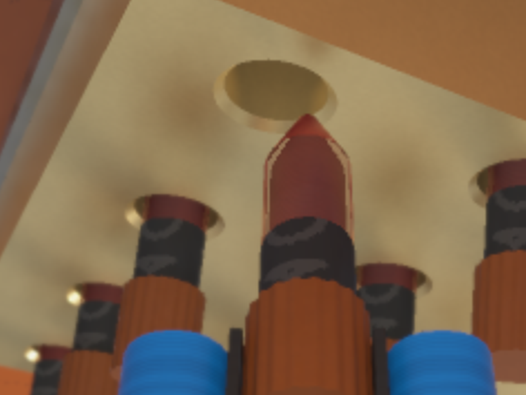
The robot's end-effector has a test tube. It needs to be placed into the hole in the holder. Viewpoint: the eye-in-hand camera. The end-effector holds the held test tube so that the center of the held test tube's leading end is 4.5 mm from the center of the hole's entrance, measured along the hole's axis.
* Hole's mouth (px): (275, 98)
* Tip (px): (307, 122)
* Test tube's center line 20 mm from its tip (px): (307, 240)
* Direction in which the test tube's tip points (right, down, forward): [0.00, -0.79, 0.62]
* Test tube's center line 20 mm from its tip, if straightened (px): (290, 281)
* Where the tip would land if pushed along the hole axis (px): (311, 89)
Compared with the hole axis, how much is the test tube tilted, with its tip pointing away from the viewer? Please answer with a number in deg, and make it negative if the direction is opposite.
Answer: +22
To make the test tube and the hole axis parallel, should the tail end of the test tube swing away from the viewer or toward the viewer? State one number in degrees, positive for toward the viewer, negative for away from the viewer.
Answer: -22
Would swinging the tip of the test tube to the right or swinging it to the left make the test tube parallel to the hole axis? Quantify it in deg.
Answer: Right, 3°
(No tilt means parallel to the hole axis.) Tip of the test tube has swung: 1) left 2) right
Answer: 1
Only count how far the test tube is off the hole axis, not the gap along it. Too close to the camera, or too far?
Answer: Too close.
